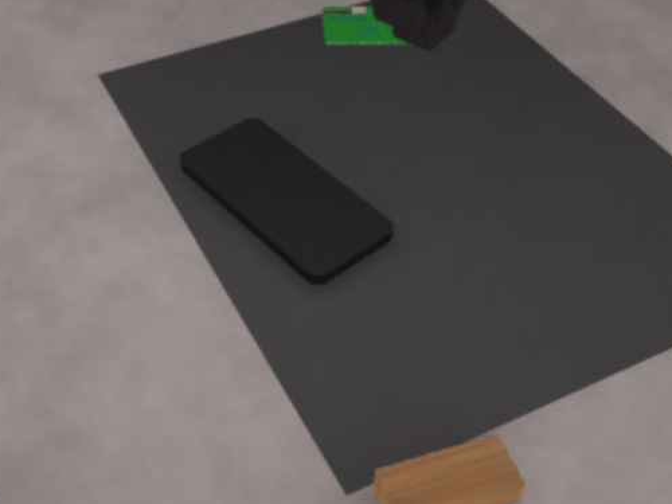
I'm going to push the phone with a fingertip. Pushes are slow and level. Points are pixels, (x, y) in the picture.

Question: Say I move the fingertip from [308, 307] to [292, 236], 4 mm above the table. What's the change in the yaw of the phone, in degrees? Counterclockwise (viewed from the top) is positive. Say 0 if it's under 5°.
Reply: 18
